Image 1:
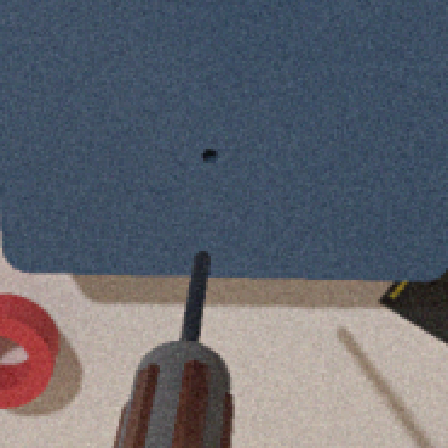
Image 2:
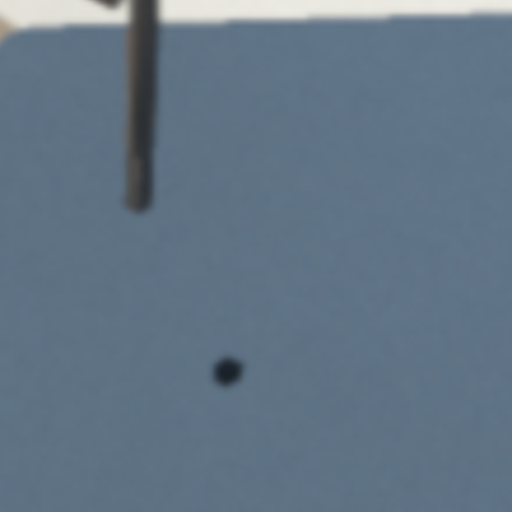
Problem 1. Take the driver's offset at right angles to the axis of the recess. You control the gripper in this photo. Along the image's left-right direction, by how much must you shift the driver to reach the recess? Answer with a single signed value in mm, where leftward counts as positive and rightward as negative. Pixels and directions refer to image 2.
-5.4 mm
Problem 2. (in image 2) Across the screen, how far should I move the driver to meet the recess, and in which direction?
5.4 mm to the right
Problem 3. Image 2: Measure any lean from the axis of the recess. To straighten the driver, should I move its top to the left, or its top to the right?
Top to the left
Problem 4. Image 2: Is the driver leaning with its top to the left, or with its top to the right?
Top to the right
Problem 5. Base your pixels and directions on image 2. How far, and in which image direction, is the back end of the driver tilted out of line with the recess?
7.3° to the right
